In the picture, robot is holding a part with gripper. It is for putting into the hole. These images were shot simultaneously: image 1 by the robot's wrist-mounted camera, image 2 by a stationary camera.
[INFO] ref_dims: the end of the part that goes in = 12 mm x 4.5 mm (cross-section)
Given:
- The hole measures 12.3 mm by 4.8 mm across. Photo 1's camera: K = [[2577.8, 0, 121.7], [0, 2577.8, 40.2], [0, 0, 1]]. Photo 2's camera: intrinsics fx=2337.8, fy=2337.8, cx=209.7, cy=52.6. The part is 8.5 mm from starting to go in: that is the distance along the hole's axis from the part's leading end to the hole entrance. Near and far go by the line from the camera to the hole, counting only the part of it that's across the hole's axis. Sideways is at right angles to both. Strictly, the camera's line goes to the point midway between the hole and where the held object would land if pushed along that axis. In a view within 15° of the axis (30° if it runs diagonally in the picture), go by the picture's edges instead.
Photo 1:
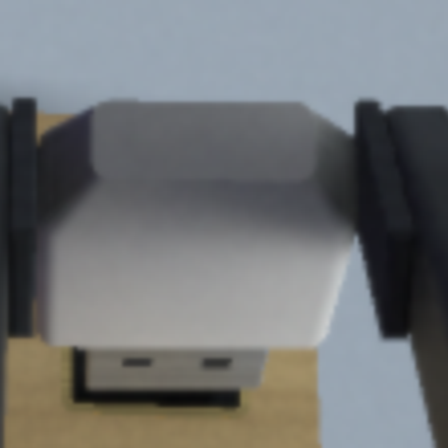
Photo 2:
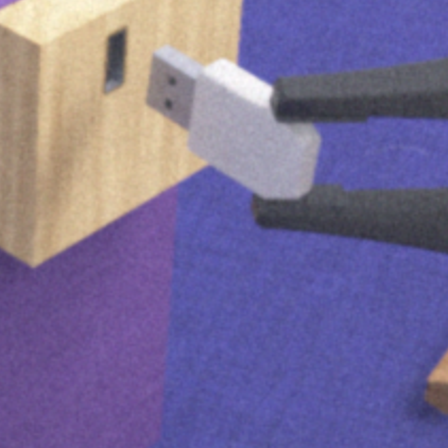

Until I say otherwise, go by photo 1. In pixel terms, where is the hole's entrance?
(156, 374)
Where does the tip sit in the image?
(172, 359)
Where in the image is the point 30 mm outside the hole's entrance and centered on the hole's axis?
(218, 212)
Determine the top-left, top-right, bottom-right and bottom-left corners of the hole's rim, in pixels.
(71, 340), (239, 346), (240, 409), (71, 403)
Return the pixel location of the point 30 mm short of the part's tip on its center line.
(196, 188)
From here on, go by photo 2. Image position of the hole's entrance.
(115, 60)
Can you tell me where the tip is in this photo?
(155, 74)
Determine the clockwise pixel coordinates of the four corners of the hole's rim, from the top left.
(108, 36), (125, 28), (122, 83), (105, 92)
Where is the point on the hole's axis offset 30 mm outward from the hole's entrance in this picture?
(236, 123)
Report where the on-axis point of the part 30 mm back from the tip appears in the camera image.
(278, 149)
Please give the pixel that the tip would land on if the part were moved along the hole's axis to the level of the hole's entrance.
(122, 56)
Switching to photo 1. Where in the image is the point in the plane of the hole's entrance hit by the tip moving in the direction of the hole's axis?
(156, 399)
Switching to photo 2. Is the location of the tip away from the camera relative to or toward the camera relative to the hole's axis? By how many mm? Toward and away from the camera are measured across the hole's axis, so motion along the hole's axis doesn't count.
away, 1 mm
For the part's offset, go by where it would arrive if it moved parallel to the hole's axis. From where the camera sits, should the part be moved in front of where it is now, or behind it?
in front
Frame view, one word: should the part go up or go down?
down
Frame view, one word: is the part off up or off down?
up
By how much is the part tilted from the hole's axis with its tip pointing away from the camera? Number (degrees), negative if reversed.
-4
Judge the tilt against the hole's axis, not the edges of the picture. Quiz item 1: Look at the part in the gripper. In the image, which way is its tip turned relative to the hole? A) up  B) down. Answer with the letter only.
A
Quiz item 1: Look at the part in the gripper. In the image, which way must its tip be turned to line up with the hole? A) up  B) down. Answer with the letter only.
B
